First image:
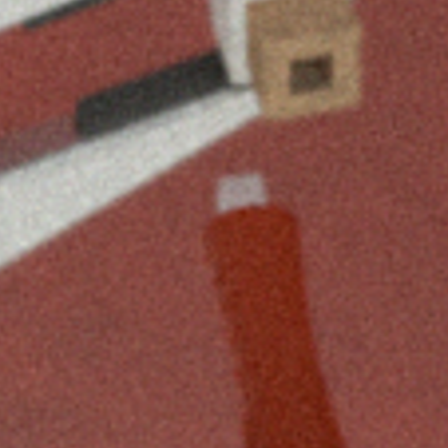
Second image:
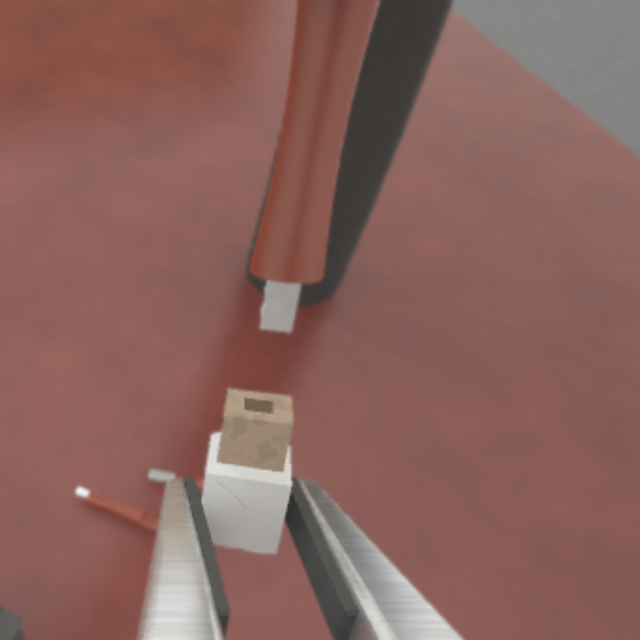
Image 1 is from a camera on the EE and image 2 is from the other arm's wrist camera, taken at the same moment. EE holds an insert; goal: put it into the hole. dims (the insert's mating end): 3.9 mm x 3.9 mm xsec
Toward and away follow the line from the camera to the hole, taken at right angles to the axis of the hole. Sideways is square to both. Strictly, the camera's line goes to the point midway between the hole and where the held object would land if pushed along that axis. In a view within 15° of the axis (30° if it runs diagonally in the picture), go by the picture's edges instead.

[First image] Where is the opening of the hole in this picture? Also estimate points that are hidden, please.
[311, 74]
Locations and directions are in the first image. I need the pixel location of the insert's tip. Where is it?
[239, 190]
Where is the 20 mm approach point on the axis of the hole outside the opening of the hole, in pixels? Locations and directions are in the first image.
[360, 195]
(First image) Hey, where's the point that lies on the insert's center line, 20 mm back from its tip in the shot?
[270, 336]
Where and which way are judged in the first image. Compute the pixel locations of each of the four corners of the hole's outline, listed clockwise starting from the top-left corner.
[289, 61], [332, 53], [332, 88], [290, 96]
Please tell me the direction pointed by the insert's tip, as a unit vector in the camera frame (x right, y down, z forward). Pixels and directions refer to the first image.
[0.01, -0.73, 0.68]
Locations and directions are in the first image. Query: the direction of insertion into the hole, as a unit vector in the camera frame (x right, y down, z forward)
[-0.05, -0.73, 0.69]
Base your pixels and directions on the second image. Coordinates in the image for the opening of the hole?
[259, 405]
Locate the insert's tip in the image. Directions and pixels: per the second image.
[275, 324]
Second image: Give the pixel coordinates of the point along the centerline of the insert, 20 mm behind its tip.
[307, 159]
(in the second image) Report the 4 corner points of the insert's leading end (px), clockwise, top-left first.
[260, 317], [291, 320], [291, 332], [259, 329]
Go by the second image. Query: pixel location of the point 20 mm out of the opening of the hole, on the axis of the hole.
[282, 277]
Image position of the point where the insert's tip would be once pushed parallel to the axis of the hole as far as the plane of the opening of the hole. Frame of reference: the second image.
[254, 437]
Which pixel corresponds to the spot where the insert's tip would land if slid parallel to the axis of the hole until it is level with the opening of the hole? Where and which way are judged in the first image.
[207, 90]
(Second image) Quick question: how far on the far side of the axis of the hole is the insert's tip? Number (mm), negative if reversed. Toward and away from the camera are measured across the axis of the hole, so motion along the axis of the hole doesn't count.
-11
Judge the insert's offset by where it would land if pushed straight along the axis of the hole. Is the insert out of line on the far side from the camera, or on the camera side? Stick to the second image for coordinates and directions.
On the camera side, 11 mm.
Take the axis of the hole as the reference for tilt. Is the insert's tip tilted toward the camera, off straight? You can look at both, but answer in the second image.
No.
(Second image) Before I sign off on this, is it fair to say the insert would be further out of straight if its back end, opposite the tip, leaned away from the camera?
No
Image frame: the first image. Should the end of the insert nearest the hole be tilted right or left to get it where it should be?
left
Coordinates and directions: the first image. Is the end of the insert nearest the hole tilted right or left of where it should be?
right
